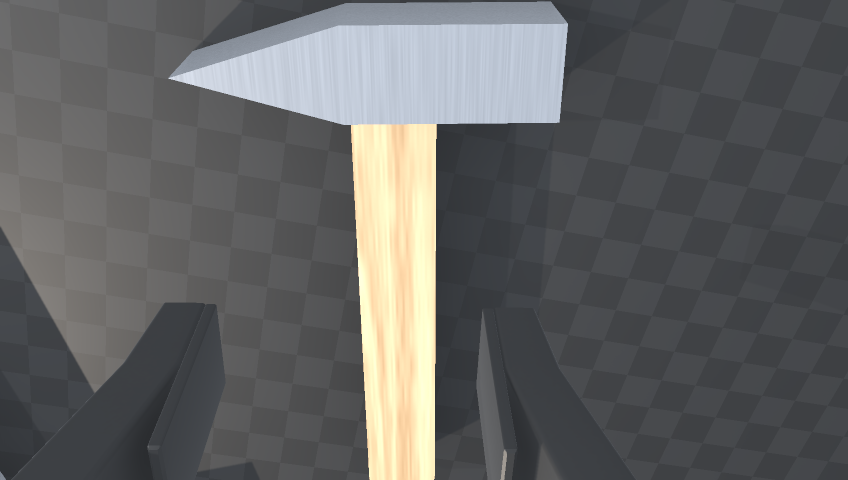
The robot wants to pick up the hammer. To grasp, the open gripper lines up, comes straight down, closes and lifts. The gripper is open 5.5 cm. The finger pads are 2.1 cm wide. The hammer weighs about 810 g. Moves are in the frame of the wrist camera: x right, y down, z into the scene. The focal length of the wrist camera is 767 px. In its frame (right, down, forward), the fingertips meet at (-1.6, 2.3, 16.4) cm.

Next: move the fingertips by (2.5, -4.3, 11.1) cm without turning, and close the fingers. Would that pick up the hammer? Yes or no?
No
